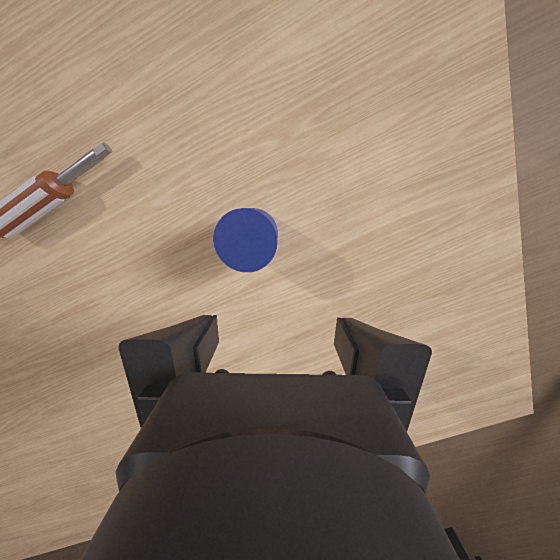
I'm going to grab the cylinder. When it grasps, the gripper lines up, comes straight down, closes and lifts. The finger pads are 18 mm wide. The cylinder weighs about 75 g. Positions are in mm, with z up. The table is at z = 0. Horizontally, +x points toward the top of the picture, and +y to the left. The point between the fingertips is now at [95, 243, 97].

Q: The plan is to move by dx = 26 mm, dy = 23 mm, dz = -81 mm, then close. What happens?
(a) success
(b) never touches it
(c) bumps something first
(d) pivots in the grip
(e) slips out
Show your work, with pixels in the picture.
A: Open fingertips: [214, 253] and [288, 254]
Their height above the table: 16 mm
Way in: clear.
The fingers overlap it by 39 mm from their tips.
Width at the pads: 39 mm
Once gripped, the pads press on it about 20° from head-on.
Weight: about 75 g
Center of mass: [250, 236], 16 mm horizontally from the middle of where it's gripped
The pads can hold that.
Answer: a

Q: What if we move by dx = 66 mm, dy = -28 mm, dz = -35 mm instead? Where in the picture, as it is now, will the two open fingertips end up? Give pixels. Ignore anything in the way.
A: [269, 203] and [375, 205]

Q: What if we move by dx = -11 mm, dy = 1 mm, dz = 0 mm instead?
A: [218, 345] and [332, 346]

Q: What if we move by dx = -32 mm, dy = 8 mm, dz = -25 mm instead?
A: [220, 347] and [310, 349]

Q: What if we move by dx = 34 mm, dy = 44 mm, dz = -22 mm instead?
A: [150, 260] and [258, 262]

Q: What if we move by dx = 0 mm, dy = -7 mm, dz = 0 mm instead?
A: [231, 328] and [348, 330]

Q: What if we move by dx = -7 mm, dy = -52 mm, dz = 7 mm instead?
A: [312, 347] and [432, 349]

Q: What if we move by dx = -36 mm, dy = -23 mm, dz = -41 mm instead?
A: [265, 339] and [346, 340]

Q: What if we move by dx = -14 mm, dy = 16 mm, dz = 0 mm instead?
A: [192, 349] and [304, 351]
